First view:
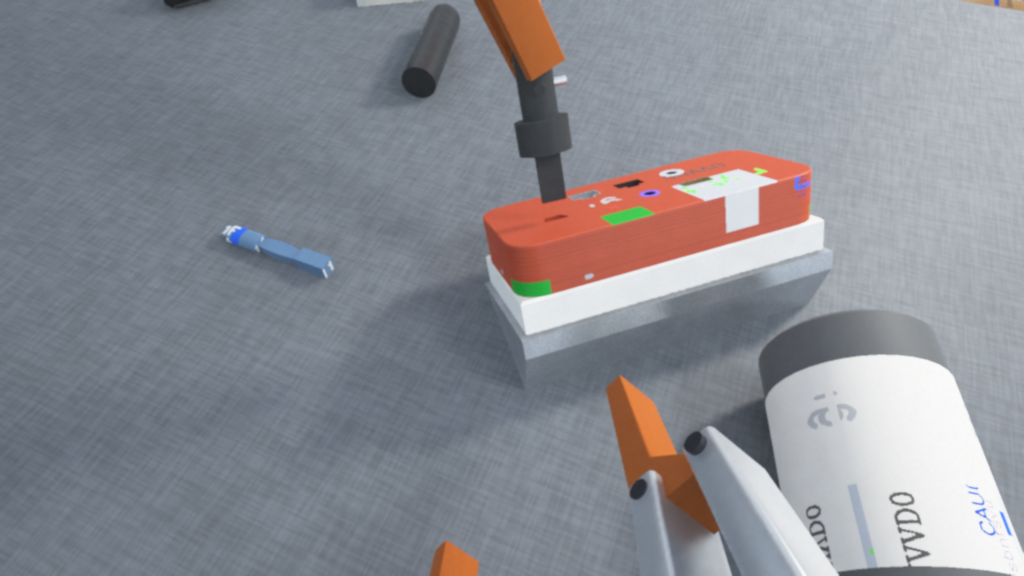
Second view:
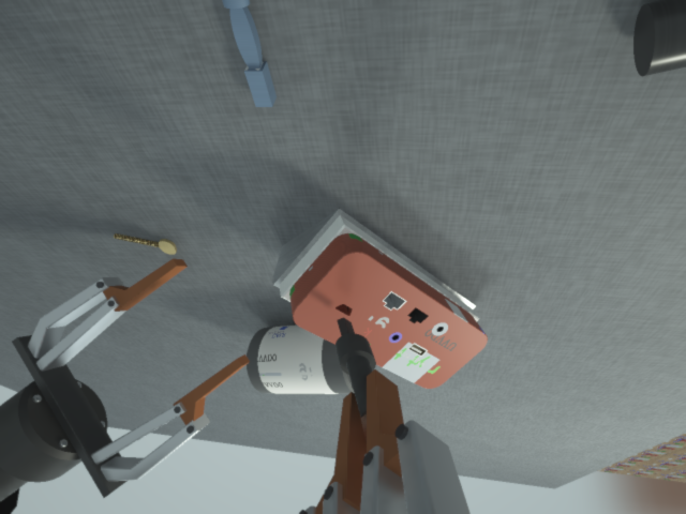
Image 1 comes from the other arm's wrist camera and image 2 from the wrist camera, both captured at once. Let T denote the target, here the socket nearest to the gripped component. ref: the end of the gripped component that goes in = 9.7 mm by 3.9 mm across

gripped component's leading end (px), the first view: (553,200)
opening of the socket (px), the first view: (553,218)
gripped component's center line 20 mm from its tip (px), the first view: (545,148)
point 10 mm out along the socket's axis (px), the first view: (550,193)
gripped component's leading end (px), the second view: (345,321)
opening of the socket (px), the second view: (344,309)
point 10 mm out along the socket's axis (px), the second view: (348,321)
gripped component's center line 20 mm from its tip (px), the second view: (353,348)
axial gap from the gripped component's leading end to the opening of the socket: 8 mm
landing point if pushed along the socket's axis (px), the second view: (342,312)
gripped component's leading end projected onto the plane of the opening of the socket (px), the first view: (556,219)
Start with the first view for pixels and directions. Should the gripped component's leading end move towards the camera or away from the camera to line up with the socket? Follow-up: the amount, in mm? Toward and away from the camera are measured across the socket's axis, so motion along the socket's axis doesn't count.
2 mm away
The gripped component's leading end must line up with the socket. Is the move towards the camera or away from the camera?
away
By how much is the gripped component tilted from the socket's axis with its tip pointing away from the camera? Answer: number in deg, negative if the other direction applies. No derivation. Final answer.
0
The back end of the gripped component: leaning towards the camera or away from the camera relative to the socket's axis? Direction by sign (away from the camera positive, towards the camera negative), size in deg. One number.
0
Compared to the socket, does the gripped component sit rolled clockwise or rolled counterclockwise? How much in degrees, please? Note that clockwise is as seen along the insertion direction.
5° clockwise
